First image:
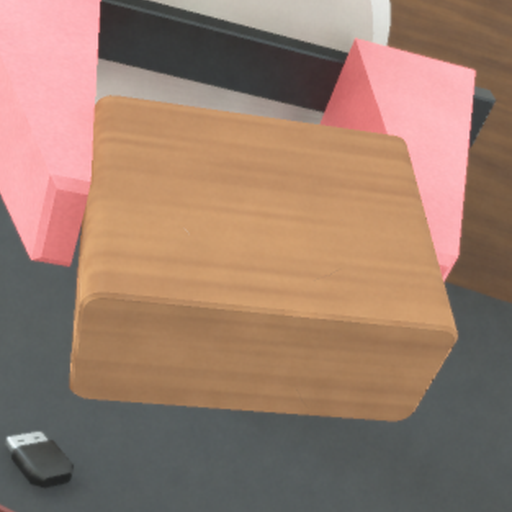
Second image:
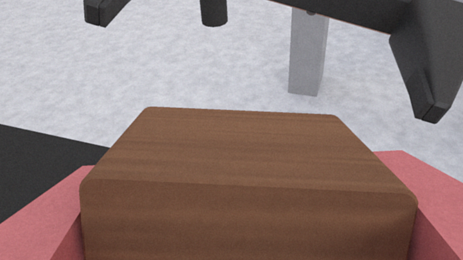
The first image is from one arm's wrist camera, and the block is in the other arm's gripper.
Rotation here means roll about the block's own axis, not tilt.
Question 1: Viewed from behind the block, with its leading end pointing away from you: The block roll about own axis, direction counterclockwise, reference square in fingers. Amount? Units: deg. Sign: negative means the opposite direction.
-6
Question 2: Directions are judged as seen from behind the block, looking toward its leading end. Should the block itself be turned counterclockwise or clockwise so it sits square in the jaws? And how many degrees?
counterclockwise, 6°
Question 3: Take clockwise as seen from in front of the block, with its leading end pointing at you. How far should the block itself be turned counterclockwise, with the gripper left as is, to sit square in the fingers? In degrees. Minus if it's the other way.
-6
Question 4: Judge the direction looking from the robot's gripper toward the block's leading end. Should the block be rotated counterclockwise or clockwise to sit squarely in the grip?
counterclockwise
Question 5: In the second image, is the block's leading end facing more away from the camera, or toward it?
away
